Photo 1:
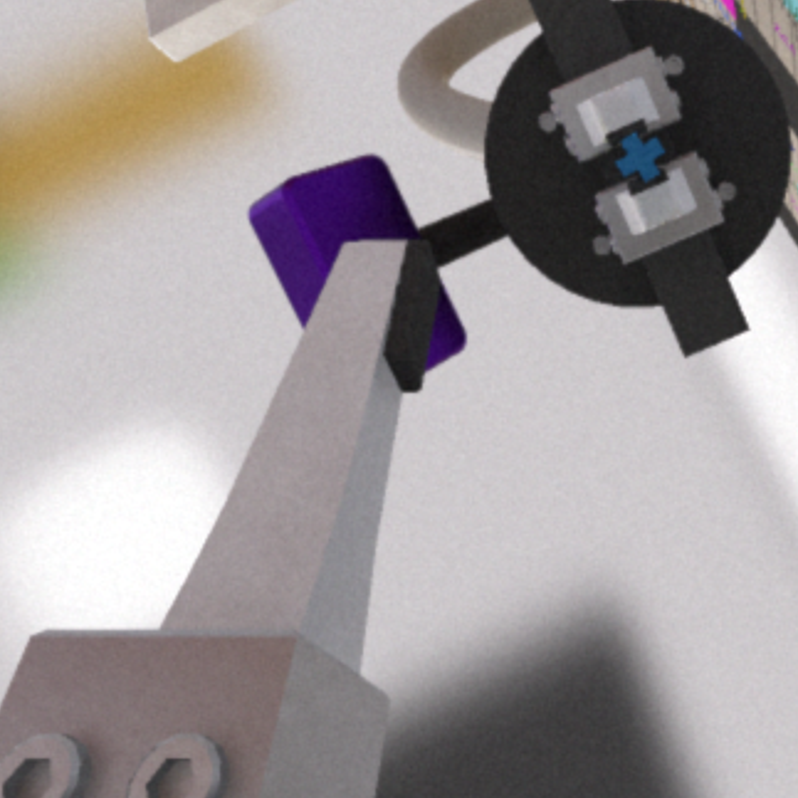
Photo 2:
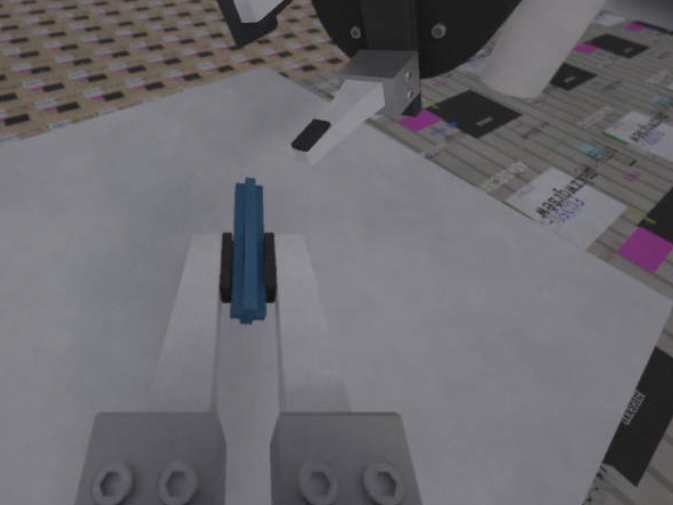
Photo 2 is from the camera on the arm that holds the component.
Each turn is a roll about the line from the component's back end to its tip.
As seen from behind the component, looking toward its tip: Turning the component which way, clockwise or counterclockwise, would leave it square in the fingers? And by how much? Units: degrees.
8° counterclockwise

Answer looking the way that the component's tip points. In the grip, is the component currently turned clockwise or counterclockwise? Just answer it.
clockwise

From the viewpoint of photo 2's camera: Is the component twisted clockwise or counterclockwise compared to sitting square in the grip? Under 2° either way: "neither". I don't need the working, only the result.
clockwise
